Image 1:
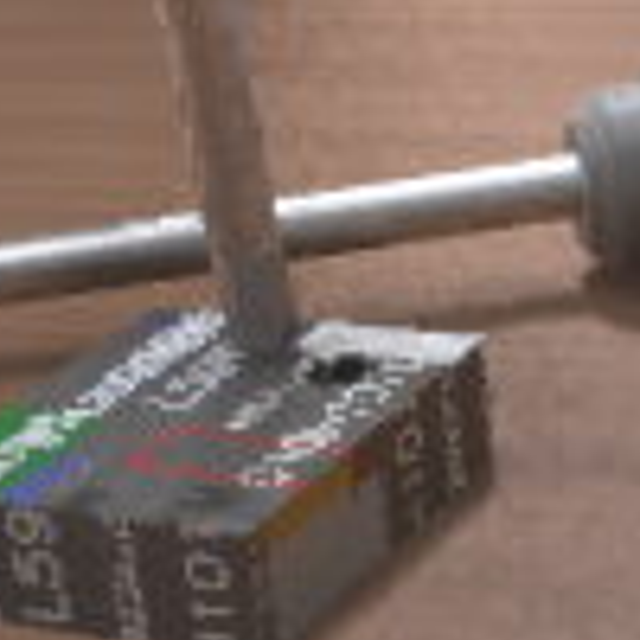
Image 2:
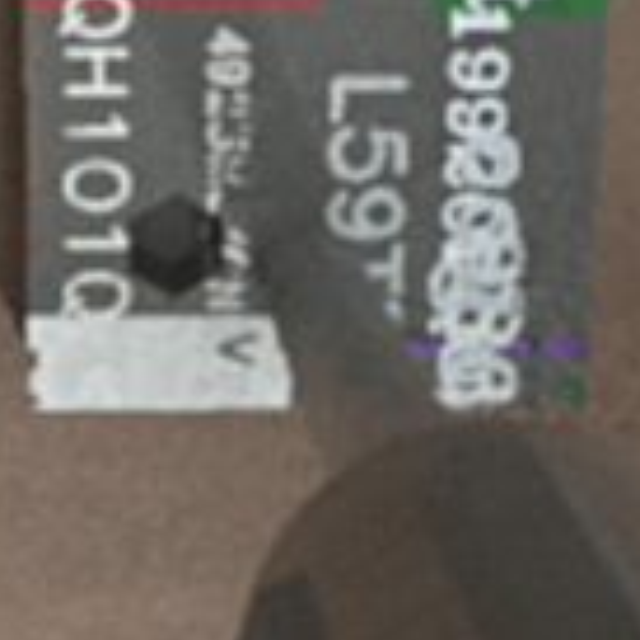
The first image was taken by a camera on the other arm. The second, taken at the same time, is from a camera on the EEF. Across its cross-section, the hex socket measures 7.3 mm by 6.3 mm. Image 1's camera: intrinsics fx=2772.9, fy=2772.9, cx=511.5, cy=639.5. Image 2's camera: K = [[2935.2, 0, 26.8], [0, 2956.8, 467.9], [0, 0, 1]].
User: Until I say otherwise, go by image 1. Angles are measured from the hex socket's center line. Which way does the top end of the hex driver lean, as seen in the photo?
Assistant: Left
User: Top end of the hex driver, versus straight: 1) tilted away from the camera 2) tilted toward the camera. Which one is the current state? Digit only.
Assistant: 2
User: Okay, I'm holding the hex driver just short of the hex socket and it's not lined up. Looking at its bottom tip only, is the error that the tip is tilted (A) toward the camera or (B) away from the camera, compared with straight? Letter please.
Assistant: B
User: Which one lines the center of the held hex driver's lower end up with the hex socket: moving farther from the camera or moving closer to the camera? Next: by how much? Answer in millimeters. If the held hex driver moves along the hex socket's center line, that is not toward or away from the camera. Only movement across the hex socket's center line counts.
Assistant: closer, 6 mm
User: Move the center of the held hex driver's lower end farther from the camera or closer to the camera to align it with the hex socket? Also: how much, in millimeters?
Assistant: closer, 6 mm
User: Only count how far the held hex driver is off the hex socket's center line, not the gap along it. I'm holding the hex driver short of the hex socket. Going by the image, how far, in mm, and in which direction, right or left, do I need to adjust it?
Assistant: 6 mm, right
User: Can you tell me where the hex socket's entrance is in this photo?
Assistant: (338, 372)
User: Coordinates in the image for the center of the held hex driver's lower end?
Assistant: (265, 343)
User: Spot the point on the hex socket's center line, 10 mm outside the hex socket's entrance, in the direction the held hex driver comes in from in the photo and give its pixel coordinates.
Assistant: (325, 272)
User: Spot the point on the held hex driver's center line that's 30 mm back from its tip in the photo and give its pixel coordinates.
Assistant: (205, 47)
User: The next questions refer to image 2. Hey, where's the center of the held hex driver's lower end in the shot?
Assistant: (311, 280)
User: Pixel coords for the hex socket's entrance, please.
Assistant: (175, 246)
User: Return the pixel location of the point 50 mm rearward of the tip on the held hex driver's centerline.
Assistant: (404, 480)
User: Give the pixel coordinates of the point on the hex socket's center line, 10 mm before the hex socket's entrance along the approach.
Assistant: (181, 290)
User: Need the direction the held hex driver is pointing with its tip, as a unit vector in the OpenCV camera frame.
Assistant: [0.00, -0.26, 0.97]
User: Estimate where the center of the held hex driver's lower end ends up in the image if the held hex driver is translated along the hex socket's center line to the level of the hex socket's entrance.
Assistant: (310, 274)
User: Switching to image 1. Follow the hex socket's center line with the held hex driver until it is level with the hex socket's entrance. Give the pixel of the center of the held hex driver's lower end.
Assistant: (267, 356)
